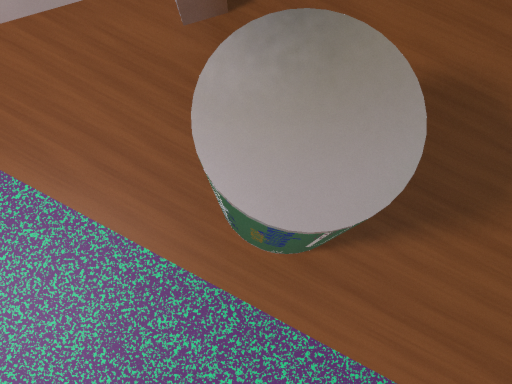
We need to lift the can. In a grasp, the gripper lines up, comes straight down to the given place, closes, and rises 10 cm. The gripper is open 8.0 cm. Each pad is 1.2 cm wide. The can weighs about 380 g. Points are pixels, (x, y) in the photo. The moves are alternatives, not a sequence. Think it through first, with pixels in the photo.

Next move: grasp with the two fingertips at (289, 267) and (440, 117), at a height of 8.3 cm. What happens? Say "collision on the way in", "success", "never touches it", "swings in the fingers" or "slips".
Way in: clear.
The fingers overlap it by 2.7 cm from their tips.
They meet a corner or a slope.
That's too steep for friction to hold.
Answer: slips

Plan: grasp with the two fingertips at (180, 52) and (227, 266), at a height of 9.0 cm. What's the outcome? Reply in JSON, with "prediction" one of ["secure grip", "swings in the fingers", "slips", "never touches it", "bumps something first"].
Way in: clear.
The fingers overlap it by 2.0 cm from their tips.
They meet a corner or a slope.
That's too steep for friction to hold.
Answer: {"prediction": "slips"}
